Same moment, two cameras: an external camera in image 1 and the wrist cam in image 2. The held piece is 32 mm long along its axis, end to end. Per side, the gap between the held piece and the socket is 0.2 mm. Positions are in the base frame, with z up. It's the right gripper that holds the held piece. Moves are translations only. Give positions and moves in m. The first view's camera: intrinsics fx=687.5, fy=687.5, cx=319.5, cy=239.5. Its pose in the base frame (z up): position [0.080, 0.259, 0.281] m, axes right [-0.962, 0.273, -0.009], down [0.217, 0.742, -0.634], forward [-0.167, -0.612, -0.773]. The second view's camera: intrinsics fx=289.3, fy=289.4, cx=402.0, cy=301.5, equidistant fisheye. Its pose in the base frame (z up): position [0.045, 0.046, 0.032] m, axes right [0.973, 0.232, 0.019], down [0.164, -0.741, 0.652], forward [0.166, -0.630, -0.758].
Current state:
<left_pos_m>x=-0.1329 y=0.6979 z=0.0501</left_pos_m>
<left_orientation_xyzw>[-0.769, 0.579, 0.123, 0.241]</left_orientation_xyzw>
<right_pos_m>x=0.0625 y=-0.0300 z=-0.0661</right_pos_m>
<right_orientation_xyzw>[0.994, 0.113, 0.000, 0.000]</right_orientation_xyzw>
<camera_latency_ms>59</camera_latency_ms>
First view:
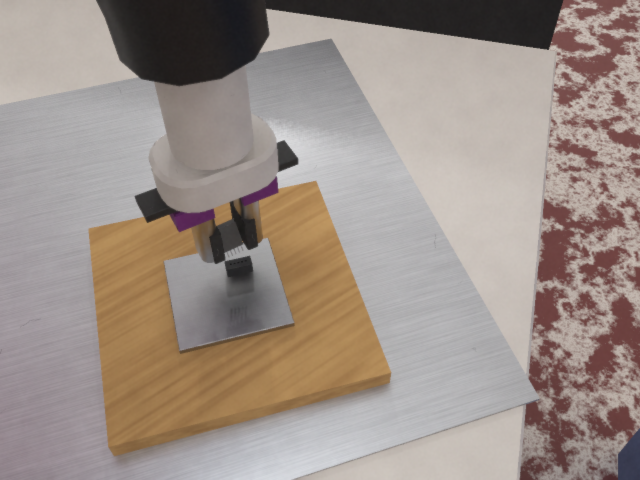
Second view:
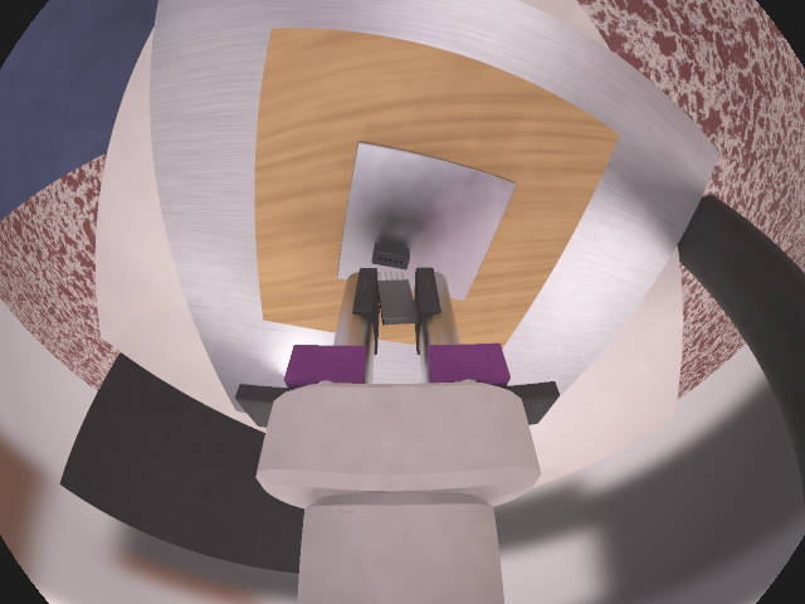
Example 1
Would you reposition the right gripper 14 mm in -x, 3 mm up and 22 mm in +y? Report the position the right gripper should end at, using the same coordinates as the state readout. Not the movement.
x=0.0485 y=-0.0080 z=-0.0631
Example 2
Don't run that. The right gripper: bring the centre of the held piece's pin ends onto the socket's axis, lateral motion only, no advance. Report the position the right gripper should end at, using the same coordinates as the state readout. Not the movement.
x=0.0621 y=-0.0283 z=-0.0661
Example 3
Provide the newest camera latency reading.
59 ms
